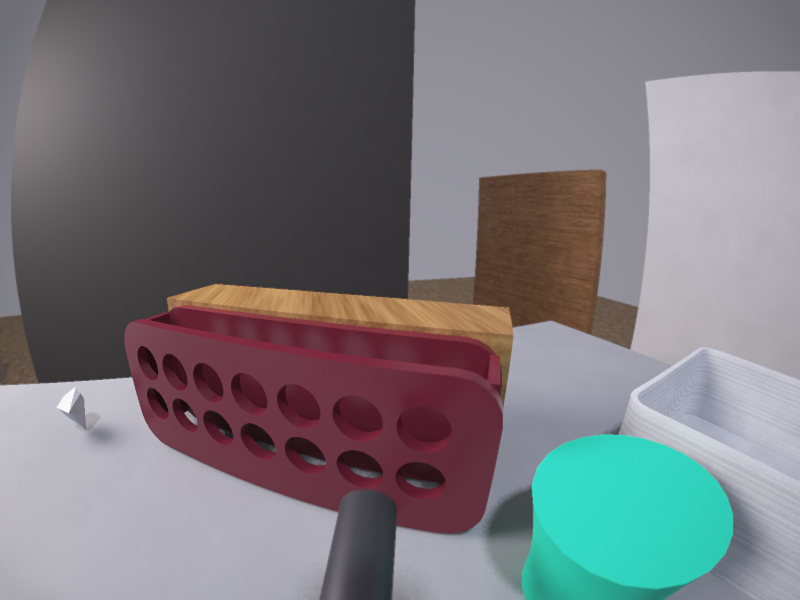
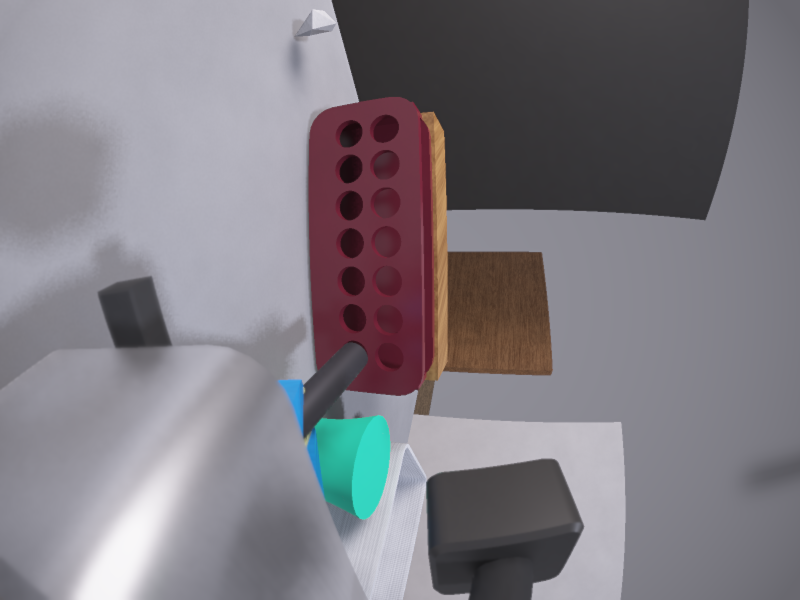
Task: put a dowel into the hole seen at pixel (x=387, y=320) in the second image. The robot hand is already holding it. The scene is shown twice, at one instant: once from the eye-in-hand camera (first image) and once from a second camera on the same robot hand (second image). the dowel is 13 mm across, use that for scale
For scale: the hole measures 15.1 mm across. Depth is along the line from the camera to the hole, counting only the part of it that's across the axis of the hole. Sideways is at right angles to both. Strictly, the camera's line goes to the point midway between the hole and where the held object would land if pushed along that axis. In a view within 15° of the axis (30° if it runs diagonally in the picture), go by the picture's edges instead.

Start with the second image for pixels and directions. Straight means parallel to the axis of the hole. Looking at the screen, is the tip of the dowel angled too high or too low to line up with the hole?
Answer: Too high

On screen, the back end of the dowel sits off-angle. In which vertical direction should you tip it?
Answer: Up

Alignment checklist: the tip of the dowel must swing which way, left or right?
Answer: left

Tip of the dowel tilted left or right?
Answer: Right

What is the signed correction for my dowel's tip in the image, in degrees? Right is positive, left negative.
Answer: -4°

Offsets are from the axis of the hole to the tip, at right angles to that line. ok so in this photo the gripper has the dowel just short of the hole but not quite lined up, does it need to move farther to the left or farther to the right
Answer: farther to the right

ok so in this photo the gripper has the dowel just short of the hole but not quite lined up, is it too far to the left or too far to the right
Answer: too far to the left

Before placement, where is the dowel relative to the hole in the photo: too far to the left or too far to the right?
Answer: It's too far to the left.

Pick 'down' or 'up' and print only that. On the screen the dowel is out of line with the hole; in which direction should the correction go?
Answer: up

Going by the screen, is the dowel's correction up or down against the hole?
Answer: The correction is up on the screen.

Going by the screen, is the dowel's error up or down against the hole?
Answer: The error is down on the screen.
